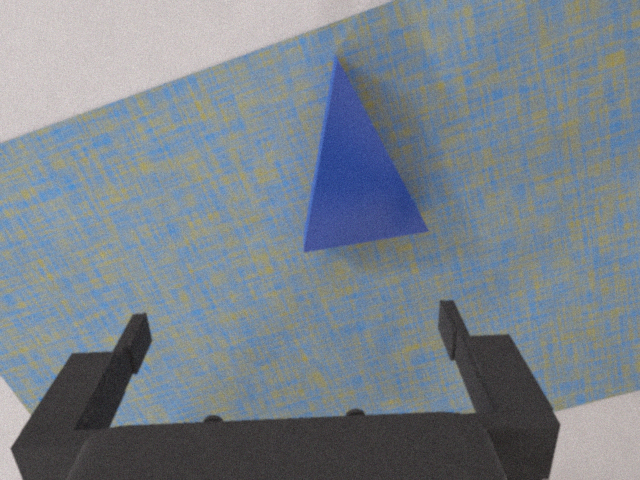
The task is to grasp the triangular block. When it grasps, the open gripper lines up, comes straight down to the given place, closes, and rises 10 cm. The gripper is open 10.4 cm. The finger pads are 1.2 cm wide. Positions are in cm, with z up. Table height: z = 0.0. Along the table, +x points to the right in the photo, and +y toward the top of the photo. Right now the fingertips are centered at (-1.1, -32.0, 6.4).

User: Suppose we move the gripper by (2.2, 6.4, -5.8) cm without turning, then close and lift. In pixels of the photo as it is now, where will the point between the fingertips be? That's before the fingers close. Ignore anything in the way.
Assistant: (348, 107)

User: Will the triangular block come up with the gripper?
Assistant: Yes.
